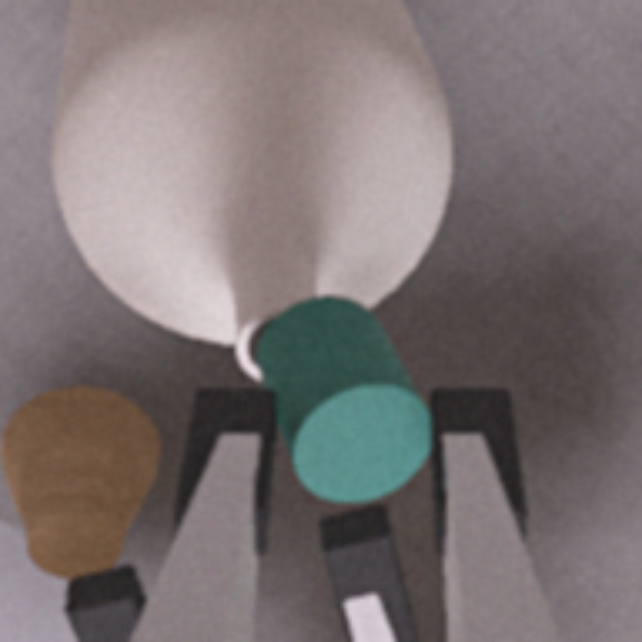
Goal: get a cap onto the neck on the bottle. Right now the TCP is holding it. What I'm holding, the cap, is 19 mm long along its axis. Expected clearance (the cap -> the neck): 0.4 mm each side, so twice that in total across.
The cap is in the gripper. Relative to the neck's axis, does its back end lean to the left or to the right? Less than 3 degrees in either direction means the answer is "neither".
Right

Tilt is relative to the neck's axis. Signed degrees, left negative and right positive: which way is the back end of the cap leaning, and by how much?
+9°

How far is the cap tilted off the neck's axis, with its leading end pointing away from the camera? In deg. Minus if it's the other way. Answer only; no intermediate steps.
-1

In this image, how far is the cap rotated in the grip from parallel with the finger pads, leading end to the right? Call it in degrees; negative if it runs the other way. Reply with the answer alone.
-16

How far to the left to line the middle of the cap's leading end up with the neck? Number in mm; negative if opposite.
4

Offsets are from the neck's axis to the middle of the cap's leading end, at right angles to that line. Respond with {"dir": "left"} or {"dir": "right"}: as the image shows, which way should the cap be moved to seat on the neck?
{"dir": "left"}

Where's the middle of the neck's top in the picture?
[282, 347]

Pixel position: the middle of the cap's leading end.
[319, 350]

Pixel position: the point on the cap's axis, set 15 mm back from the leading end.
[353, 422]

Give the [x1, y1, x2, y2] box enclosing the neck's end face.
[237, 308, 327, 383]

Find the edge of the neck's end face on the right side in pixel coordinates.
[327, 339]

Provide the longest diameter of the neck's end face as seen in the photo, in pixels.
90 px

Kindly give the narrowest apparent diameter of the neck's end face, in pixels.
74 px

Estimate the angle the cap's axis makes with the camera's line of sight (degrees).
36 degrees

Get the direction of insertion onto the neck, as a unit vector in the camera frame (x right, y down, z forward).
[-0.13, -0.56, 0.82]

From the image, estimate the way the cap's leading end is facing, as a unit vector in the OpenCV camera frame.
[-0.28, -0.54, 0.79]

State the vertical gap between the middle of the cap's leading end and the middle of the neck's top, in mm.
1 mm

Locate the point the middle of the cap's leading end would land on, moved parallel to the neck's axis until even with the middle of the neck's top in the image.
[318, 344]
